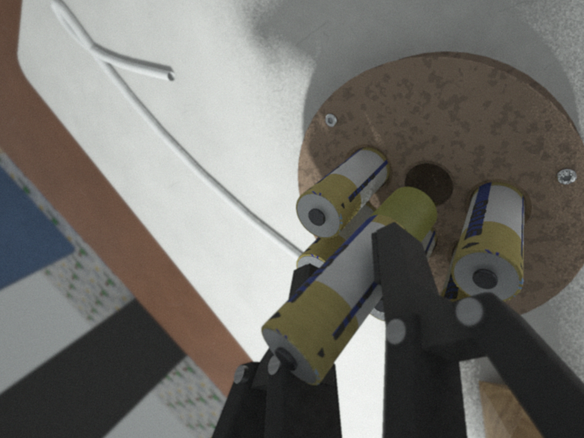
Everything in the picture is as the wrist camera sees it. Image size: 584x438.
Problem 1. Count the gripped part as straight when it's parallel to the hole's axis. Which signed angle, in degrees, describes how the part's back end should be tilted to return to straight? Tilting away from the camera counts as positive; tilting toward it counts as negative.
-10°
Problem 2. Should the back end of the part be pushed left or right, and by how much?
Right, 6°
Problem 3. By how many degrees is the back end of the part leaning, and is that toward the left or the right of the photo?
6°, toward the left.
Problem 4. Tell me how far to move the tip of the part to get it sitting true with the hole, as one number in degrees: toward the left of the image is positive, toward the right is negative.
6°
